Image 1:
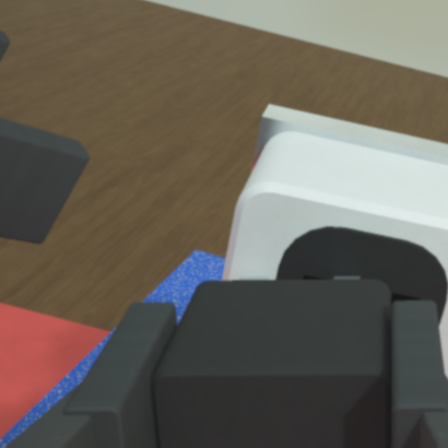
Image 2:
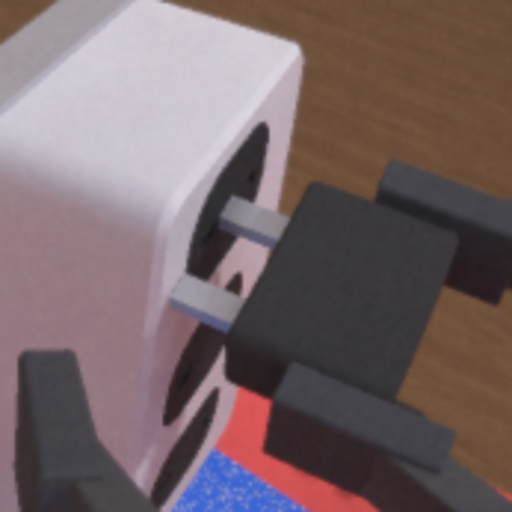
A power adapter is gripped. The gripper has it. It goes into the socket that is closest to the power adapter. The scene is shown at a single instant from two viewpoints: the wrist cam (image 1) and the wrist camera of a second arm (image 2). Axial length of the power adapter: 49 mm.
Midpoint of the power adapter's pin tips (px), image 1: (301, 283)
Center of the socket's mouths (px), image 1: (360, 295)
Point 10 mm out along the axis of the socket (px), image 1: (359, 317)
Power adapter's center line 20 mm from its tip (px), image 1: (291, 328)
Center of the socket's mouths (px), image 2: (229, 210)
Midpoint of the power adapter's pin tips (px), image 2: (200, 249)
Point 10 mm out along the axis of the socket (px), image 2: (270, 226)
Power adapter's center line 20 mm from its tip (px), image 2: (288, 285)
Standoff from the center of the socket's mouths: 0.2 mm
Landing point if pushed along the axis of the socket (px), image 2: (199, 249)
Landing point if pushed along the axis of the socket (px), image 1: (301, 282)
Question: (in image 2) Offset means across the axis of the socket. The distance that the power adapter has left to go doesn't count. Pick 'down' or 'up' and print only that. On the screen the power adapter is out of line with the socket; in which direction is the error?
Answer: down
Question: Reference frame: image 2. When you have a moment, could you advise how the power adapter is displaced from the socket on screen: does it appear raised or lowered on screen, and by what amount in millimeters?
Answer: Lowered, 9.8 mm
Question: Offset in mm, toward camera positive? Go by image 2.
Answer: 10.8 mm
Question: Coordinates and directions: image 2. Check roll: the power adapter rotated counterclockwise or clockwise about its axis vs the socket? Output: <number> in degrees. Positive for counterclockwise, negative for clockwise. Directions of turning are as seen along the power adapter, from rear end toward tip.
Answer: 13
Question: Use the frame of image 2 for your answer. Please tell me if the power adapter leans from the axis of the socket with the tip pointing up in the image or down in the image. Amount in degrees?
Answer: 0 deg
